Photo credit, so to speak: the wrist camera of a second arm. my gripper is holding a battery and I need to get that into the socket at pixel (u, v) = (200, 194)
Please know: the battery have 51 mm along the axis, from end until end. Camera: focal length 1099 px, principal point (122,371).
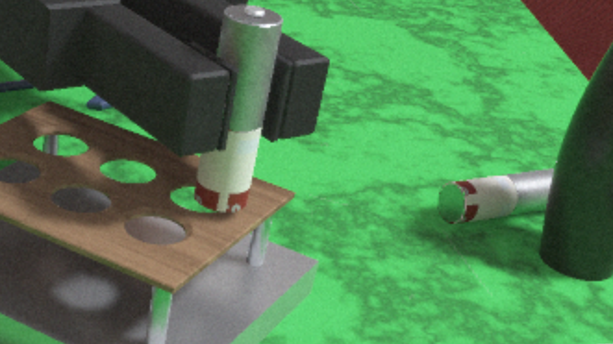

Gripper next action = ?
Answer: Move the battery 5.6 mm left and 6.7 mm farther from the camera. Then push it straight in.

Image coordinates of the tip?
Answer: (220,200)

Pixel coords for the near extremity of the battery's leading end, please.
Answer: (218,212)

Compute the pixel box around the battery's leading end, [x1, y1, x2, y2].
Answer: [193, 187, 246, 213]

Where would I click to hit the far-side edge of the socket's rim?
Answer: (202,181)

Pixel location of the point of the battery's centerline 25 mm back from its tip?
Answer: (236,112)

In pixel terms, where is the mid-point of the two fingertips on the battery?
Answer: (256,107)

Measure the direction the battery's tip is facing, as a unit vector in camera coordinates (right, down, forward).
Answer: [-0.11, 0.80, 0.59]

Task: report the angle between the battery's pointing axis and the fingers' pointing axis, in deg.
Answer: 91

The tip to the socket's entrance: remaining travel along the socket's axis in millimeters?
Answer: 2.9 mm

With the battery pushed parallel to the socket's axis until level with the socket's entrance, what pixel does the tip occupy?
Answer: (218,209)

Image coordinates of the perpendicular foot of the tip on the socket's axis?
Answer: (201,185)

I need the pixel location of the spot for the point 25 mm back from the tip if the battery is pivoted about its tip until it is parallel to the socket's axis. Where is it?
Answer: (236,112)

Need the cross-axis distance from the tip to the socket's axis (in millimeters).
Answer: 8.7
